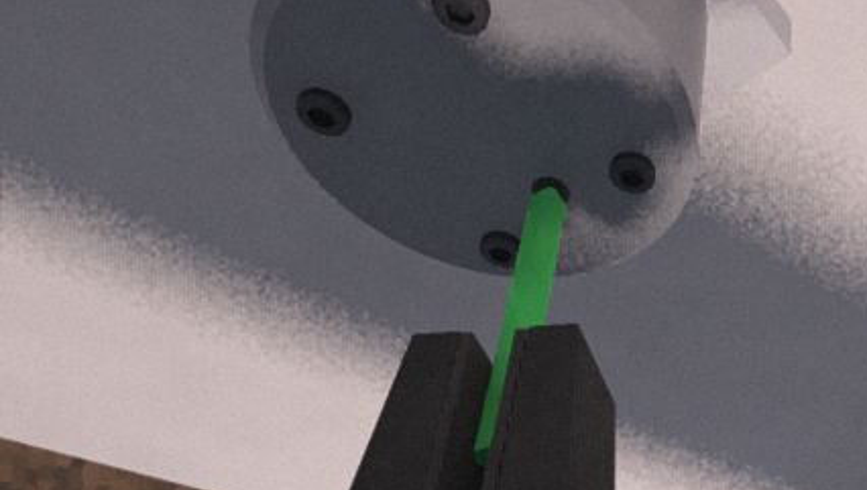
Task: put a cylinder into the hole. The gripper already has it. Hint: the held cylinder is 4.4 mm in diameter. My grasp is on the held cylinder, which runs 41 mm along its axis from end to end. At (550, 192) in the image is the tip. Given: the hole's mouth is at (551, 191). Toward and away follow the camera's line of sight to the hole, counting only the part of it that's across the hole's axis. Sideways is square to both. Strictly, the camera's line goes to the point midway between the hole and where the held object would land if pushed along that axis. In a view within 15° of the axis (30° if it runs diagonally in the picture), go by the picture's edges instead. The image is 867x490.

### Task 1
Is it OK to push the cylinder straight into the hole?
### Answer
Yes. It's lined up and straight, so slide it straight in.
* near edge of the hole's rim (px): (553, 177)
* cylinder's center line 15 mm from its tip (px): (533, 277)
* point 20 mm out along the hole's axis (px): (527, 308)
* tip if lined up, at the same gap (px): (550, 192)
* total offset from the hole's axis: 0.0 mm
